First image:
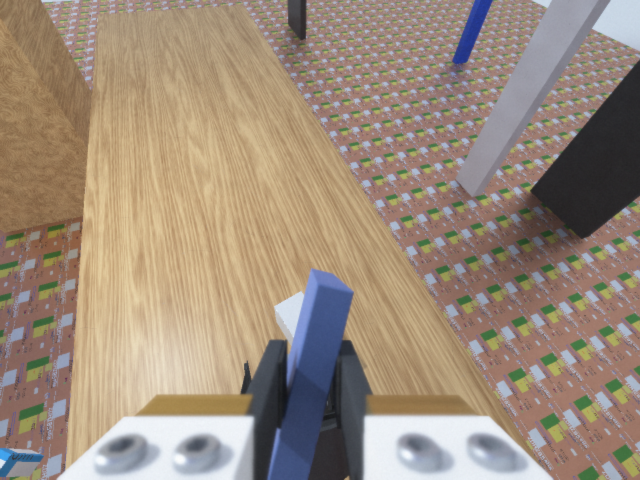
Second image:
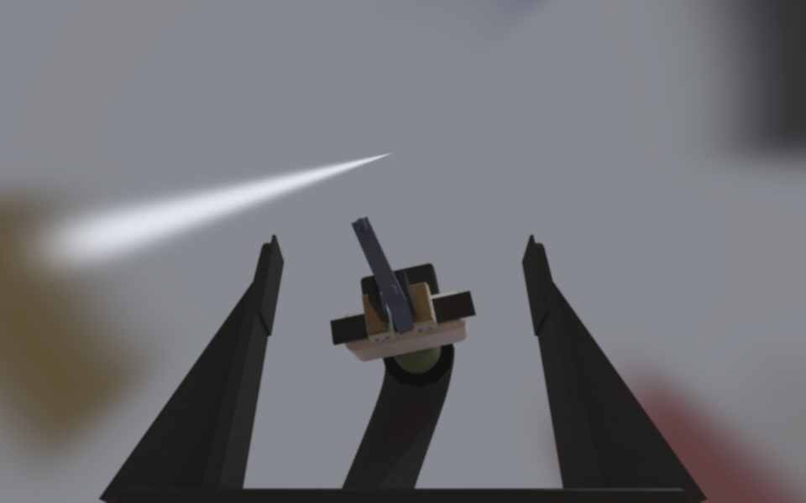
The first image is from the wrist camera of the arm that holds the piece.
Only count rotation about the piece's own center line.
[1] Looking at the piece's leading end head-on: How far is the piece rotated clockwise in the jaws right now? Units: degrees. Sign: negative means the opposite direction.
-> -13
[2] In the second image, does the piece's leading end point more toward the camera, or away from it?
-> toward
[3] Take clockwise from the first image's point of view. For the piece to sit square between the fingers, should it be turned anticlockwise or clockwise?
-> anticlockwise
